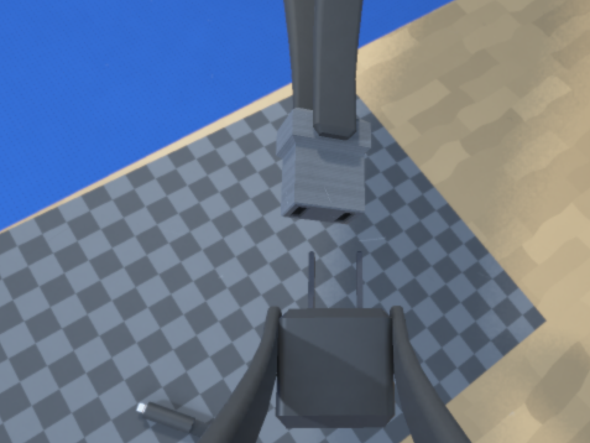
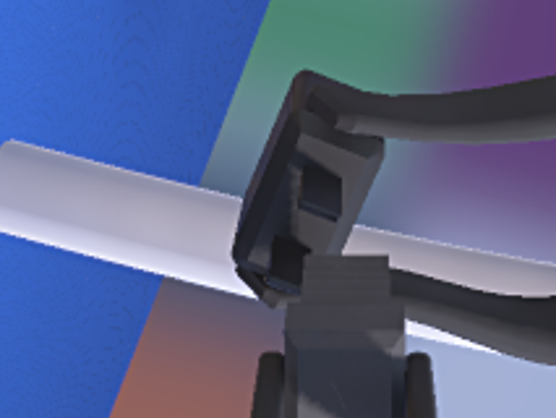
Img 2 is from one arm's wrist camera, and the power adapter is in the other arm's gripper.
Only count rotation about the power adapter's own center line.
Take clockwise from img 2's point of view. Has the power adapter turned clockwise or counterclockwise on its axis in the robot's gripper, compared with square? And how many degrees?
0.0 deg
